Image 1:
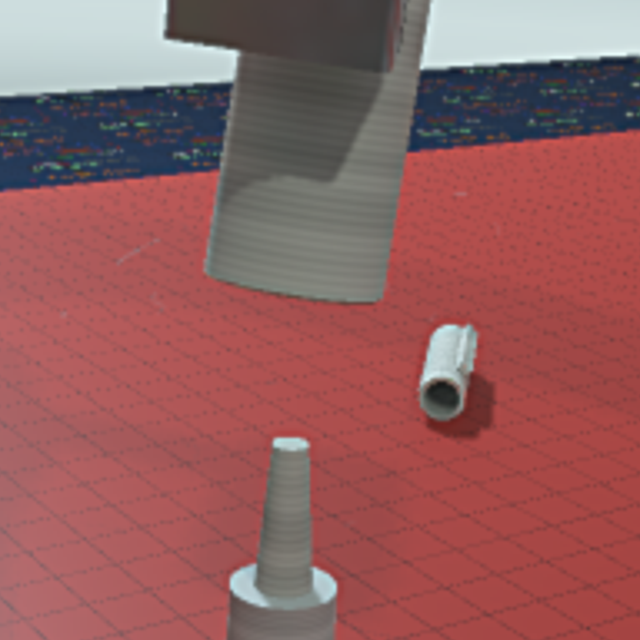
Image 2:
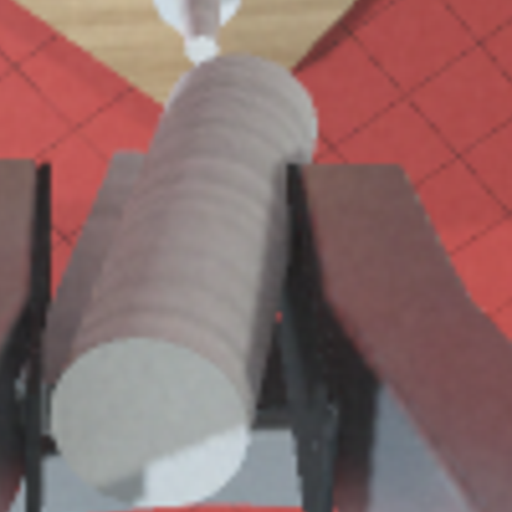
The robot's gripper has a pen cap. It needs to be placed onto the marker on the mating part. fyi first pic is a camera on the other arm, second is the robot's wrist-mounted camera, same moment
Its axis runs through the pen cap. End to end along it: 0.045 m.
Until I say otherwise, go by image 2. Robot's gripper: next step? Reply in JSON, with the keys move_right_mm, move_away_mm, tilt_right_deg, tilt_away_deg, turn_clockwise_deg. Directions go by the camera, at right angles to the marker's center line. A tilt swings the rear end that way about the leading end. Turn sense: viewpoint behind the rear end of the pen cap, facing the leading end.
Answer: {"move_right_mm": -2.6, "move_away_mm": -0.4, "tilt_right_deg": 10, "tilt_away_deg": 6, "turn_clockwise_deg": 0}
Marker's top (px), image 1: (290, 443)
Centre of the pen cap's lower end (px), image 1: (292, 288)
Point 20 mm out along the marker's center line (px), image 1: (304, 167)
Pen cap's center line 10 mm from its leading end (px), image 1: (315, 142)
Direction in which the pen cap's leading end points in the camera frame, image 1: [-0.16, 0.99, 0.06]
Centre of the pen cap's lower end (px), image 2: (240, 123)
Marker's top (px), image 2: (201, 50)
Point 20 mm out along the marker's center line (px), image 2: (211, 172)
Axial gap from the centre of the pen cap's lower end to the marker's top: 12.2 mm
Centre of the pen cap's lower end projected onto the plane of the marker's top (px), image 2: (233, 51)
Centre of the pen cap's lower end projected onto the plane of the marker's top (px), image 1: (284, 457)
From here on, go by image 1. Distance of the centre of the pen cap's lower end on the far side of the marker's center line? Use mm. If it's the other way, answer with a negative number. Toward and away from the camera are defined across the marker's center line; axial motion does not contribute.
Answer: -2.6
